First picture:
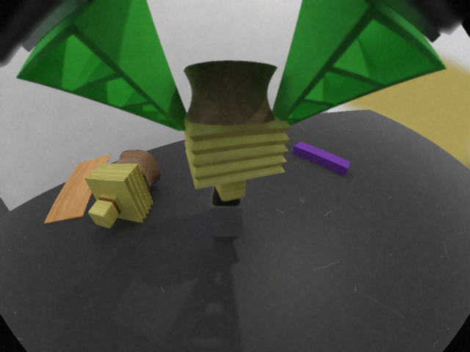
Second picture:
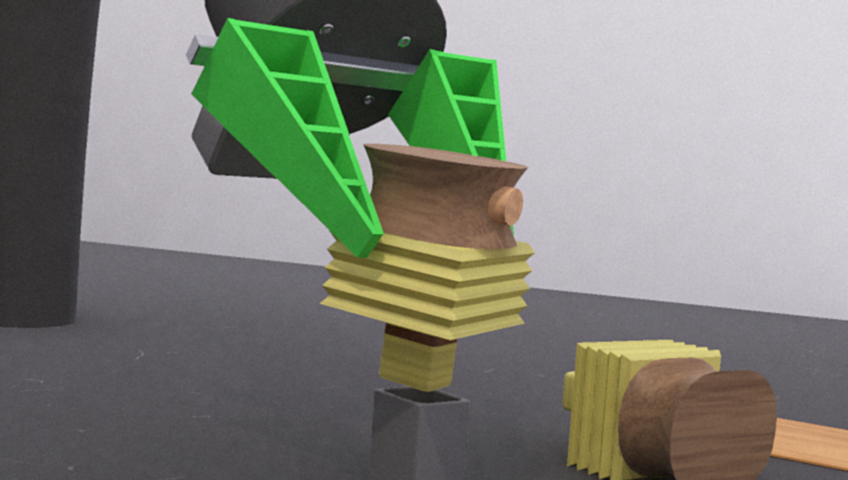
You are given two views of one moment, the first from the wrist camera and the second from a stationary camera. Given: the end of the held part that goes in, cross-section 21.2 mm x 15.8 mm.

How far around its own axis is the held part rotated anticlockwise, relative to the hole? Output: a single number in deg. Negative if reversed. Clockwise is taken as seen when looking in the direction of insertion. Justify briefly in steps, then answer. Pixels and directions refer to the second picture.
Across its tip, its midline runs from (390, 373) to (439, 388)
Matched to the hole, that would run from (397, 372) to (432, 389)
So it's rolled about 20° anticlockwise
Final answer: 20
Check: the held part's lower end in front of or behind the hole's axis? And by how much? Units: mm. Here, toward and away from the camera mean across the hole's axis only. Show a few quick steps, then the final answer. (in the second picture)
The second picture: tip at (414, 381), hole at (421, 394)
The first picture: tip at (229, 190), hole at (226, 193)
Let g be the gap along the axis, d the offset away from the second picture's camera, and s the offset to the right in the second picture
s ≈ -2.8 mm
In the second picture it looks 4.4 mm out along the axis: 0.98 g + 0.19 d = 4.4
In the first picture it looks 1.8 mm across the axis (right is positive): -0.66 d - 0.75 s = 1.8
Solving: g = 4.4 mm, d = 0.5 mm
Final answer: Behind, 0.5 mm
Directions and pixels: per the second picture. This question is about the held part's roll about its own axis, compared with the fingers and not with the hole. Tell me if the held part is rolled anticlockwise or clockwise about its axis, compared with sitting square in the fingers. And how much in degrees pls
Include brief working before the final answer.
Across its tip, its midline runs from (390, 373) to (439, 388)
Square in the fingers, that would run from (397, 372) to (432, 389)
So it's rolled about 20° anticlockwise
Final answer: Anticlockwise, 20 degrees
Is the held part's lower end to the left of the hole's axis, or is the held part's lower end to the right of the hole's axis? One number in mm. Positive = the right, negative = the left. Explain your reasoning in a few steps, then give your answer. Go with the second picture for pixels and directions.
Tip at (414, 381), hole at (421, 394)
Gap along the axis ≈ 4.4 mm
Pushed straight in, it lands at (413, 393)
Its miss has a component of 8.2 px to the left
Scale that way ≈ 2.95 px/mm
Offset = 8.2 / 2.95 = 2.8 mm
Final answer: -2.8
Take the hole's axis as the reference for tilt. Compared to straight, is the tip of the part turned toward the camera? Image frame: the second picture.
No
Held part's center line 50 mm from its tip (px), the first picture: (227, 116)
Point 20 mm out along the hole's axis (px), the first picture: (225, 170)
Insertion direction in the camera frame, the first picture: [0.00, 0.81, 0.59]
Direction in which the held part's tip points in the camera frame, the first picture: [0.00, 0.87, 0.50]
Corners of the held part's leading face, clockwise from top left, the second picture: (377, 376), (402, 370), (451, 385), (427, 392)
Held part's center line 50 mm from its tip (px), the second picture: (434, 236)
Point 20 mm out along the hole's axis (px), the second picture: (426, 336)
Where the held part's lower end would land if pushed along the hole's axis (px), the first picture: (229, 195)
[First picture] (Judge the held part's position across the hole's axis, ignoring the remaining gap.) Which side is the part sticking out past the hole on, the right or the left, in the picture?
right
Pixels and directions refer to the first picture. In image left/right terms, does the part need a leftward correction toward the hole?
Yes
